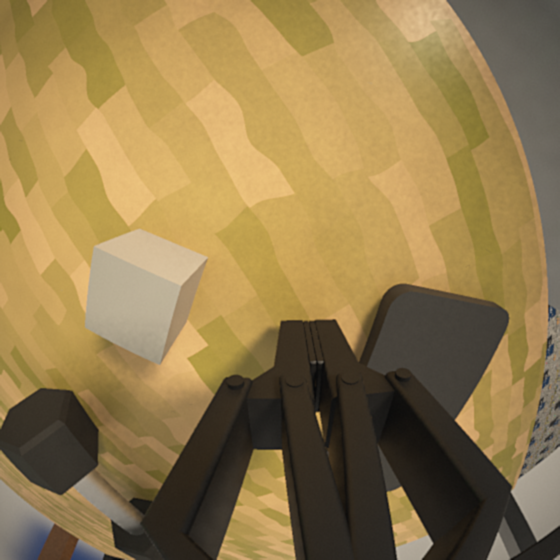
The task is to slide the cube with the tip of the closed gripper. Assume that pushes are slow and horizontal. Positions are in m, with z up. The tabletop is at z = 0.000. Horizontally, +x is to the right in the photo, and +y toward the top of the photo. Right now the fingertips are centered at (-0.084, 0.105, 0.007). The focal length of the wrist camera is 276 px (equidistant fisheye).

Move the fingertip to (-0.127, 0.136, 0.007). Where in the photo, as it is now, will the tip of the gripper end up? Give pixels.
(192, 271)

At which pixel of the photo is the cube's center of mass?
(146, 291)

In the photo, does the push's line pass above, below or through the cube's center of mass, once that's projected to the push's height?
Above it

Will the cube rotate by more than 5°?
Yes.

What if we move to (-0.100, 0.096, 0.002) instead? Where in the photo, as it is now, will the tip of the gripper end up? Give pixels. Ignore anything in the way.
(267, 356)

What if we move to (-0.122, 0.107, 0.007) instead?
(211, 338)

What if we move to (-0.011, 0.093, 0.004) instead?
(449, 353)
